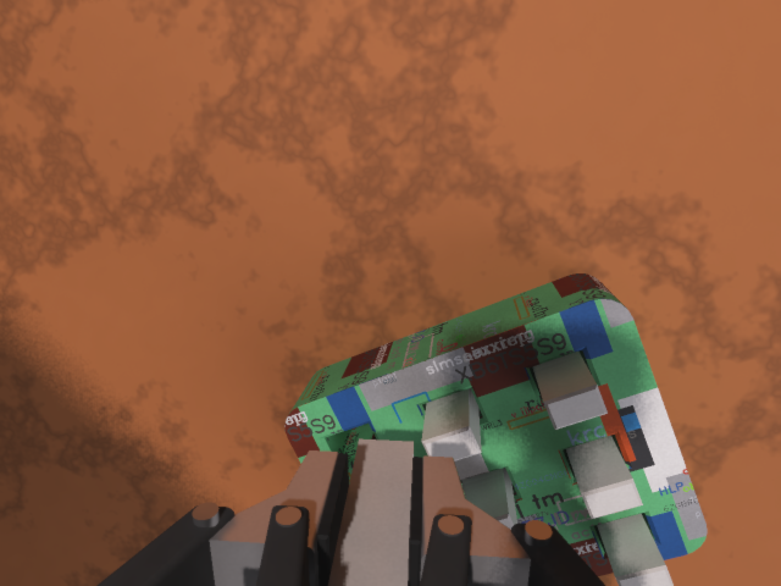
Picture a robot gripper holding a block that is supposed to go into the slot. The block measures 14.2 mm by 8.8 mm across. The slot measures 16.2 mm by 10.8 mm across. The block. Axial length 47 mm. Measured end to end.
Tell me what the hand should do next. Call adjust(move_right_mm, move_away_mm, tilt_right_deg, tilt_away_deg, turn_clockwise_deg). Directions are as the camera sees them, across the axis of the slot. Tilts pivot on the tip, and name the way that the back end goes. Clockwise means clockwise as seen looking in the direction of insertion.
adjust(-9.9, 20.4, -4, -2, -25)

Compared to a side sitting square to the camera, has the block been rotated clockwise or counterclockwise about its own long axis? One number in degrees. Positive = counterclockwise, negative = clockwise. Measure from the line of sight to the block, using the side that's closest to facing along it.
+5.5

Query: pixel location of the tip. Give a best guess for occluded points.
[386, 453]

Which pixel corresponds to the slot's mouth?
[352, 446]

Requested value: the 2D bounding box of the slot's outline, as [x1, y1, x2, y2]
[323, 424, 381, 467]

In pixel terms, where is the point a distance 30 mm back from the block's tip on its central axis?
[375, 541]

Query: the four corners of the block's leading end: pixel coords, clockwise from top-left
[362, 439], [410, 442], [410, 465], [362, 463]

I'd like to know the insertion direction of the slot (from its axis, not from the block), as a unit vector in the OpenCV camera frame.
[0.12, -0.28, 0.95]

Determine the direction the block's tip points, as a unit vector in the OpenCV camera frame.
[0.06, -0.32, 0.94]

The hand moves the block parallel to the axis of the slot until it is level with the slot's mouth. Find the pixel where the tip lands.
[398, 401]
